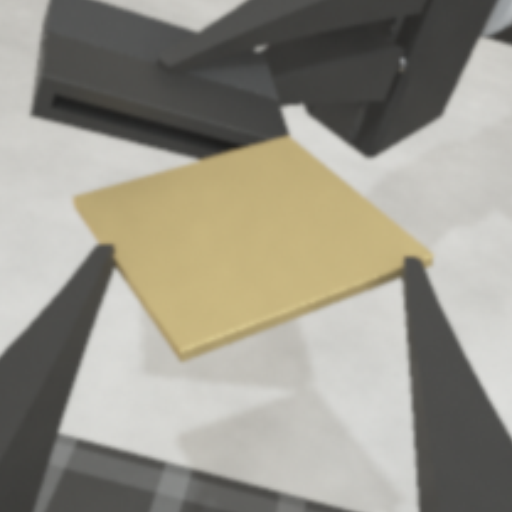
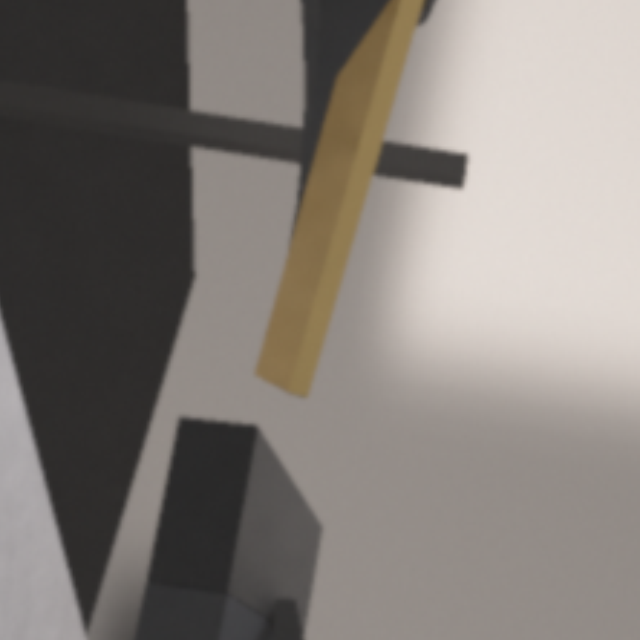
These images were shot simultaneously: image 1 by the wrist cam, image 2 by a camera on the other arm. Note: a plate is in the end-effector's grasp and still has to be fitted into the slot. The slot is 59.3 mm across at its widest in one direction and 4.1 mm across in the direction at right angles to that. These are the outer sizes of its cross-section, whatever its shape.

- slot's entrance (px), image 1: (167, 131)
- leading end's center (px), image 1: (187, 169)
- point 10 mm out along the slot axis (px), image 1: (169, 151)
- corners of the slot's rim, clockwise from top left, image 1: (54, 93), (274, 153), (268, 165), (50, 107)
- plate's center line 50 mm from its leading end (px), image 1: (289, 276)
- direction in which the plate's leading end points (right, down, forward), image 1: [-0.51, -0.49, 0.71]
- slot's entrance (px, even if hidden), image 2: (263, 479)
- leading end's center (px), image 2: (276, 385)
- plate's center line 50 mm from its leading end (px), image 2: (357, 100)
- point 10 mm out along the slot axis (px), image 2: (273, 427)
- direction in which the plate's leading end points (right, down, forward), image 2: [-0.28, 0.94, 0.17]
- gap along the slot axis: 16.6 mm
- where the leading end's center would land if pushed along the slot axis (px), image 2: (260, 473)
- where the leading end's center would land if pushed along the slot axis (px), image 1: (182, 134)

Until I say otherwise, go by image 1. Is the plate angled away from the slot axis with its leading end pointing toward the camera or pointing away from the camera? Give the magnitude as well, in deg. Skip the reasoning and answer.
away, 2.1°

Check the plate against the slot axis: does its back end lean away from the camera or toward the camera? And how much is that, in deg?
toward, 2.1°

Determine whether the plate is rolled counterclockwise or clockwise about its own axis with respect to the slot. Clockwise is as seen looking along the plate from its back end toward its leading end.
counterclockwise

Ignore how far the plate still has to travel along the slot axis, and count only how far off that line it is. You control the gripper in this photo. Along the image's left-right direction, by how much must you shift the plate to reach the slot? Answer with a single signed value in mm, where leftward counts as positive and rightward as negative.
+3.8 mm

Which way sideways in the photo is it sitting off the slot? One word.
right

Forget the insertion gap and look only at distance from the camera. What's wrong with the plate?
Too far from the camera.

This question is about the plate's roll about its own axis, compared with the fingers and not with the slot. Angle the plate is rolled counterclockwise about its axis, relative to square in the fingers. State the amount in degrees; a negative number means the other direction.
0.7

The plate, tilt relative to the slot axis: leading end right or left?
left

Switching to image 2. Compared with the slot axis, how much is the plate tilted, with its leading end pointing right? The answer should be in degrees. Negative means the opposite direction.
-5.7

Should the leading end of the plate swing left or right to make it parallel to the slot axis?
right
